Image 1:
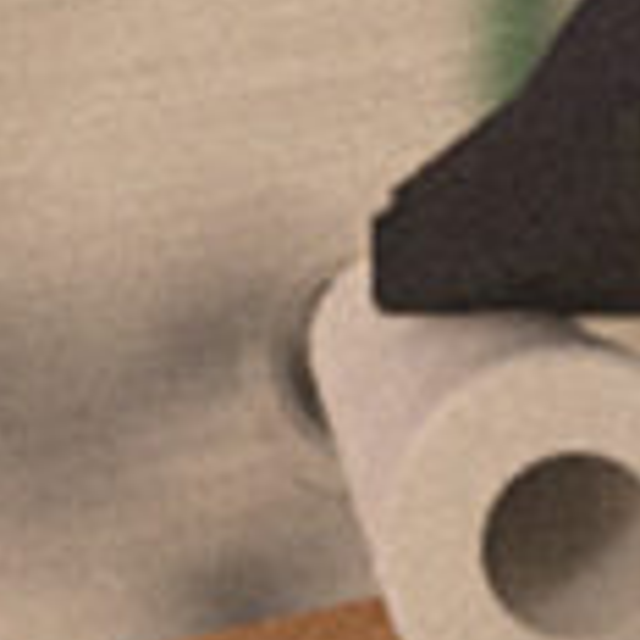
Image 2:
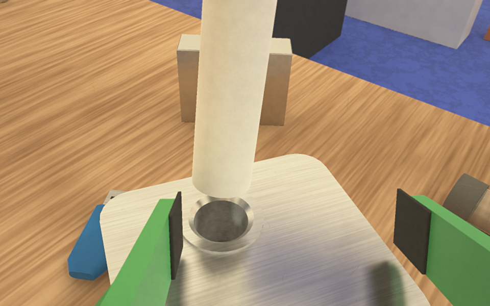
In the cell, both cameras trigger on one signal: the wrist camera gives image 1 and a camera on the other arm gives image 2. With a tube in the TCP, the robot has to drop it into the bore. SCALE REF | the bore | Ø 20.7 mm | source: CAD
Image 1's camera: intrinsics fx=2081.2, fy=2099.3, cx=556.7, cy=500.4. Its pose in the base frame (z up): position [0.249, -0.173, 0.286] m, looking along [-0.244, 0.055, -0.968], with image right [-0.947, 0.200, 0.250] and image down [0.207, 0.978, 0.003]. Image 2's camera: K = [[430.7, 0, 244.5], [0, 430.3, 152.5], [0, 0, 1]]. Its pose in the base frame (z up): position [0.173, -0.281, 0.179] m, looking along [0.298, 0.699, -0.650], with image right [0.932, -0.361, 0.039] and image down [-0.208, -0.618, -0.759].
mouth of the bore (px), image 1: x=379, y=358
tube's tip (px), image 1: x=410, y=347
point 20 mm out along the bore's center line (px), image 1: x=412, y=346
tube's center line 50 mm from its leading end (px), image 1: x=459, y=406
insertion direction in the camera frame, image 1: [-0.25, 0.00, 0.97]
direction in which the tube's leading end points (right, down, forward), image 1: [-0.15, -0.17, 0.98]
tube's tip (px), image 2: x=221, y=180
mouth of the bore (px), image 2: x=221, y=216
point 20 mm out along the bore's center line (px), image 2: x=221, y=178
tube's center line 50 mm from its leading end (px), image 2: x=236, y=37
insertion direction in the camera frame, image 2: [-0.04, 0.76, 0.65]
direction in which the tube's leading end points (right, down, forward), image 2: [-0.11, 0.86, 0.50]
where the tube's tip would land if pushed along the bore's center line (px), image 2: x=221, y=216
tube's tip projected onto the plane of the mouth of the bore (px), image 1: x=379, y=358

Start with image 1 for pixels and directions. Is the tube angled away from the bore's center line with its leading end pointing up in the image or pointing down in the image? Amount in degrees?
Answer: up, 9°

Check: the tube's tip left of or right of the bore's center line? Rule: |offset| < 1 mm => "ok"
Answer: ok

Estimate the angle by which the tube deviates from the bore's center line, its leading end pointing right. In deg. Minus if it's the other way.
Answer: 6

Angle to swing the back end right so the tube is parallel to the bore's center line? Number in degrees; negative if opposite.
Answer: 6

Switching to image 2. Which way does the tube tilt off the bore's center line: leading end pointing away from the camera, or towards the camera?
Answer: towards

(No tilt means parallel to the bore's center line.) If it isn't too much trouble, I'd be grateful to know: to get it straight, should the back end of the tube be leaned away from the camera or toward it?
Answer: Toward
